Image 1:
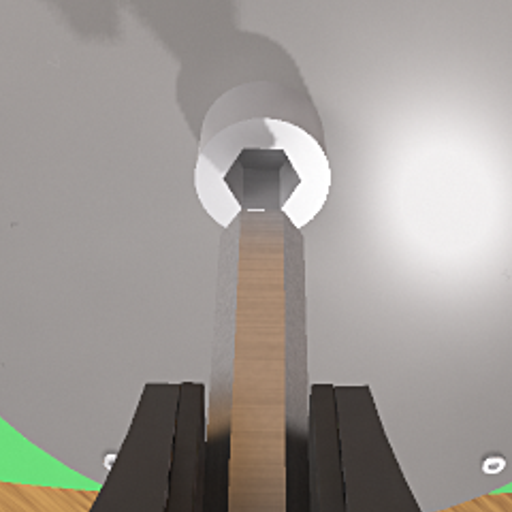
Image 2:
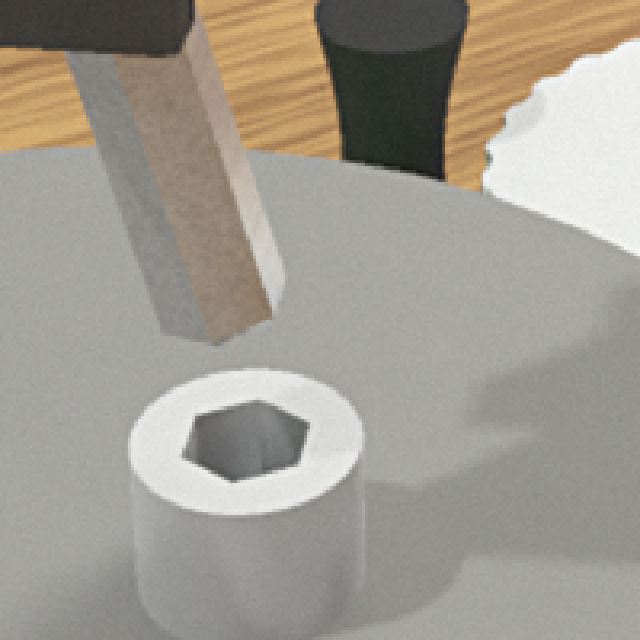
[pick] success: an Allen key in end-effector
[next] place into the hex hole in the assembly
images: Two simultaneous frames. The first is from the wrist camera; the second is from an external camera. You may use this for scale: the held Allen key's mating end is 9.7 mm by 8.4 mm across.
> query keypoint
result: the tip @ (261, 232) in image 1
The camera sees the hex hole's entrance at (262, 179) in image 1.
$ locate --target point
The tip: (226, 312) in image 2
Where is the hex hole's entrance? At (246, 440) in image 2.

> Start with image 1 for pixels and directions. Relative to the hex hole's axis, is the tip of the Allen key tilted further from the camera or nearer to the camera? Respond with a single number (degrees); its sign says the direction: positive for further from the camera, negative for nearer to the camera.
-14
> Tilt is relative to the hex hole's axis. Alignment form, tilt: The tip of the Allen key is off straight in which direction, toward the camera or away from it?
The tip is off straight by 14° toward the camera.
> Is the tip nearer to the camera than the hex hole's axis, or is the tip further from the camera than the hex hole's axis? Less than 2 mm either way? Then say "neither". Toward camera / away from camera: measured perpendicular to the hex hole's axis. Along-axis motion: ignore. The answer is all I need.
neither
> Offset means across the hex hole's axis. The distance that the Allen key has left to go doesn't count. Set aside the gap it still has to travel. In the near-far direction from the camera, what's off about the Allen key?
It's too far from the camera.
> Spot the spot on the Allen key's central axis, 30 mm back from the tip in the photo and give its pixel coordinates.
(257, 450)
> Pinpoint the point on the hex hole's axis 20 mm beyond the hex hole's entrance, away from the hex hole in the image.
(261, 263)
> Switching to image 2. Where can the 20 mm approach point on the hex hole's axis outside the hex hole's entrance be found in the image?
(237, 214)
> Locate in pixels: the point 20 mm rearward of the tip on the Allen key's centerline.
(148, 78)
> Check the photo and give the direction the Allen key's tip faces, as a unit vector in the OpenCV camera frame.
[0.20, 0.88, 0.43]
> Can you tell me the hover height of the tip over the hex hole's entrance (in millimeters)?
11.4 mm
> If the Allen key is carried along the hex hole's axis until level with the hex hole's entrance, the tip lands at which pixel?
(232, 439)
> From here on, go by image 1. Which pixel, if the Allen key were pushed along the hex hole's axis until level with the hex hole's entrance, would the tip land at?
(262, 187)
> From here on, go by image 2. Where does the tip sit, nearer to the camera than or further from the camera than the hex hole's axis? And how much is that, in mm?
further, 0.2 mm
